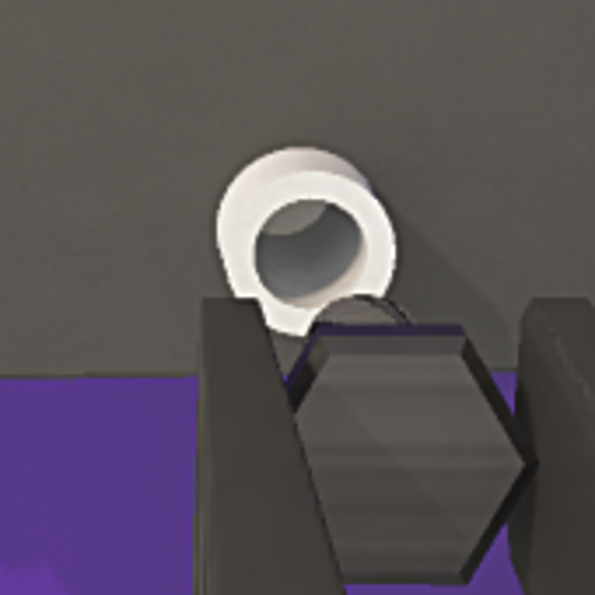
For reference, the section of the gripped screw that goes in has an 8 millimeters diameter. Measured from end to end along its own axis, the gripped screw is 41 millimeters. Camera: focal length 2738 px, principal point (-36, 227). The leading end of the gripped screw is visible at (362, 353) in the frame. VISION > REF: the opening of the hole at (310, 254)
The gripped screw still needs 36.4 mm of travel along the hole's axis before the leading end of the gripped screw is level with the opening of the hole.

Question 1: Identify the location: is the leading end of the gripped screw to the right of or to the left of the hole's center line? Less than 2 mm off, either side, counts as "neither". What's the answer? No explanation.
neither

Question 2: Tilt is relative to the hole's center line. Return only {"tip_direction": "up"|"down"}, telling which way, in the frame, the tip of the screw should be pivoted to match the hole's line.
{"tip_direction": "up"}

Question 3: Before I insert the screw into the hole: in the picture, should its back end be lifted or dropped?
Dropped

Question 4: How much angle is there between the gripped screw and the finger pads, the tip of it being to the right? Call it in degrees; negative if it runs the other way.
6

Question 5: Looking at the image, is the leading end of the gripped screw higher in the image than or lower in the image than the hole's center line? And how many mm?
Higher, 2.5 mm

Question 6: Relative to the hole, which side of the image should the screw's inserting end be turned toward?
Left

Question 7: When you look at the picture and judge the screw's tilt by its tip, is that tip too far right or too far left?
The tip is too far right.

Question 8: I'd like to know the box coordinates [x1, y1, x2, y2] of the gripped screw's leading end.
[302, 294, 422, 411]

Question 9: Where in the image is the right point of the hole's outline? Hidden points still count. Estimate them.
(367, 254)

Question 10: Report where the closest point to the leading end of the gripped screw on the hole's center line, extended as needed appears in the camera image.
(369, 390)

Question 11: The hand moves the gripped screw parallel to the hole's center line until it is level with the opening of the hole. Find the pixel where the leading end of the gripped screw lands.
(304, 222)
